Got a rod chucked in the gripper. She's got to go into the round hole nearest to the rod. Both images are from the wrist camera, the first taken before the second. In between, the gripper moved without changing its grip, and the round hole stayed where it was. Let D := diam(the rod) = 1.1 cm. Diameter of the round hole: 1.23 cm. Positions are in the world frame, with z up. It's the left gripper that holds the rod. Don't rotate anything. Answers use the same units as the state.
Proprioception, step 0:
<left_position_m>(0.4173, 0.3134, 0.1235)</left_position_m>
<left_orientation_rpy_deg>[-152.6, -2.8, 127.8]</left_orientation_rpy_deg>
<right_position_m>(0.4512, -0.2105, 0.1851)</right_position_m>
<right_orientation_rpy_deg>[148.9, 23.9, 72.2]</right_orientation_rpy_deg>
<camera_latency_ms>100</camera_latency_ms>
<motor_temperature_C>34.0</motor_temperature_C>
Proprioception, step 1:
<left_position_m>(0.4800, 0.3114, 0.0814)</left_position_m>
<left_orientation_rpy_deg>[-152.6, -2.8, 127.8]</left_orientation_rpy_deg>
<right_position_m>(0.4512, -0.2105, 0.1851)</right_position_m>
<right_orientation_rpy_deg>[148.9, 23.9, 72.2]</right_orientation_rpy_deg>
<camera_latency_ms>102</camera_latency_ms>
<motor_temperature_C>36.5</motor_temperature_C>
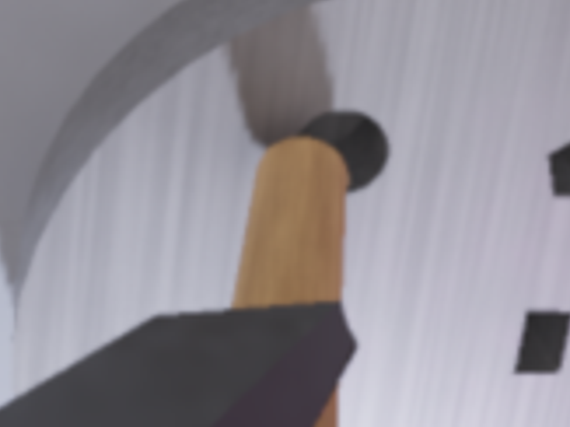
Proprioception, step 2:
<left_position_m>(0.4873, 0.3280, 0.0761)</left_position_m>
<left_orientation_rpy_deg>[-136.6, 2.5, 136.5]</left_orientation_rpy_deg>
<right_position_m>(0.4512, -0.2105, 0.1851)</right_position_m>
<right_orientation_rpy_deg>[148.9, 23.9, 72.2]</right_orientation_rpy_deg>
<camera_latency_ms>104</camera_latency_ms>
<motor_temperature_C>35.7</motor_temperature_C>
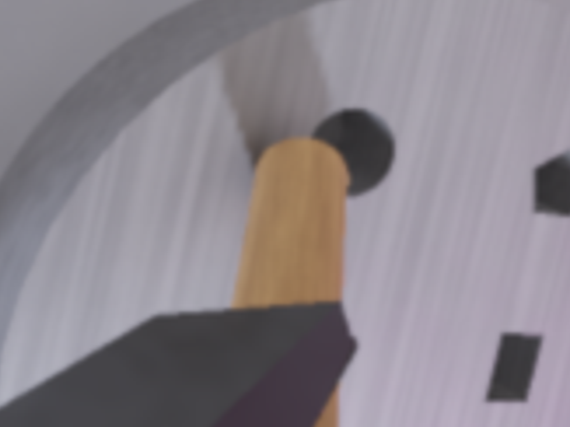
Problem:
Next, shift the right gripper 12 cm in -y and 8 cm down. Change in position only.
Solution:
(0.0000, -0.1200, -0.0800)
